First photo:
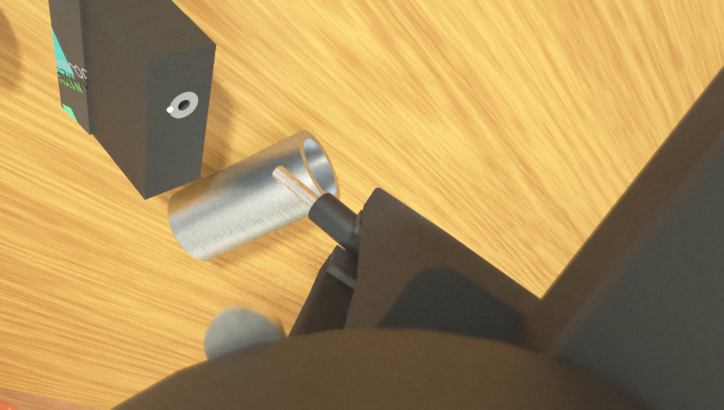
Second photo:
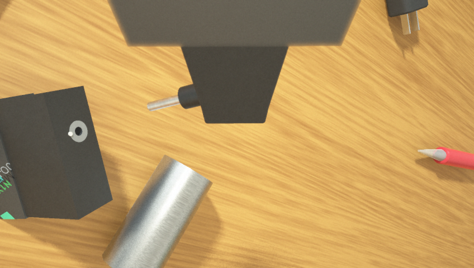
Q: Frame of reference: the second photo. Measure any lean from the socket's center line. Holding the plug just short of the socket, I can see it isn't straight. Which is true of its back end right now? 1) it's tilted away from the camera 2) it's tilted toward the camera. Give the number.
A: 1

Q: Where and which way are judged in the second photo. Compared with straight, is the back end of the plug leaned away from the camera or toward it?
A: Away from the camera

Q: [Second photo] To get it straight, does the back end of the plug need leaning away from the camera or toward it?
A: Toward the camera

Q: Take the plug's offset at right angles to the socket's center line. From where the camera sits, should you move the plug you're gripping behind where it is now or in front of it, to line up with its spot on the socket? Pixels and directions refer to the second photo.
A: In front

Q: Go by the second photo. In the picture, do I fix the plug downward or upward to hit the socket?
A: Fix it downward in the picture.

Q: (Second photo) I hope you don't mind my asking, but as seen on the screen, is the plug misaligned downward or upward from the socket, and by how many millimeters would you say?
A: Upward, 7 mm

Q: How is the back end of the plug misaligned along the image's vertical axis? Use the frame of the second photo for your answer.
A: Tilted up

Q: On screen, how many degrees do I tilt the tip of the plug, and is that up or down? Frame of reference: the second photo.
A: 6°, up
